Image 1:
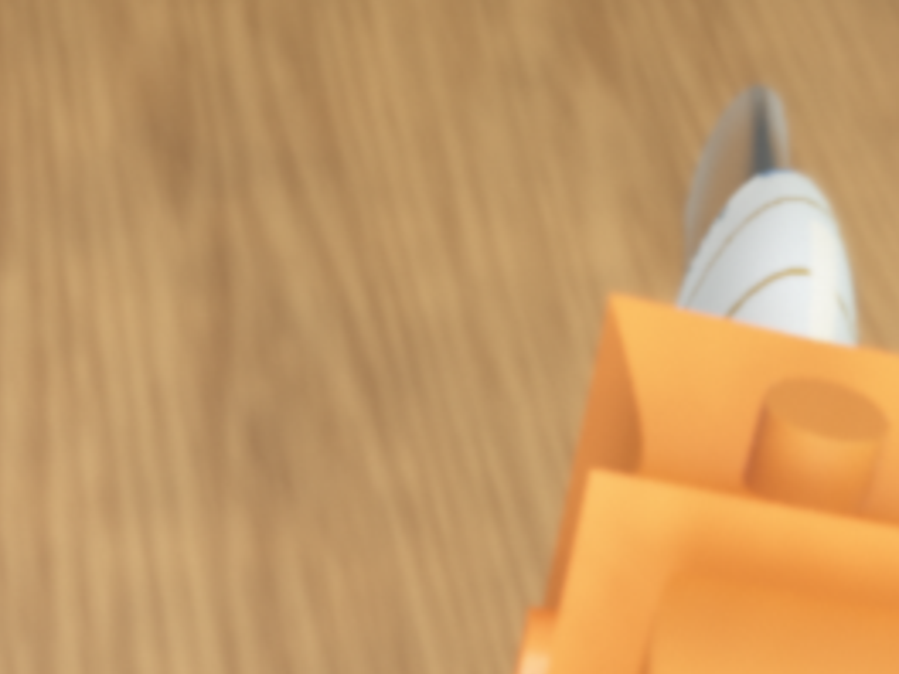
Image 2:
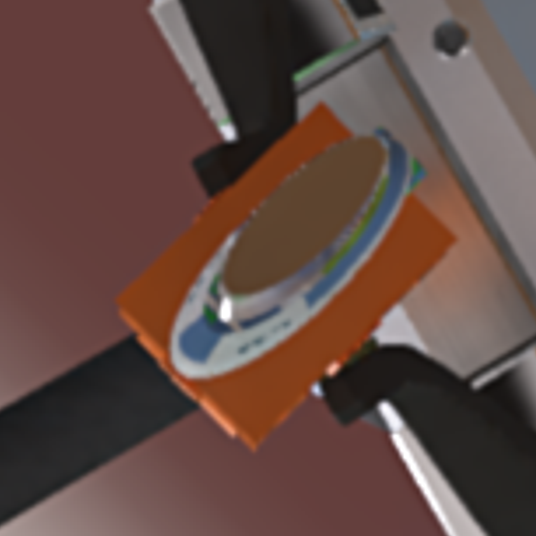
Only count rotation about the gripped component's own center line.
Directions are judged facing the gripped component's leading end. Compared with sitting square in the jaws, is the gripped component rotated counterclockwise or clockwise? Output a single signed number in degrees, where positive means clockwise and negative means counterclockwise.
-14
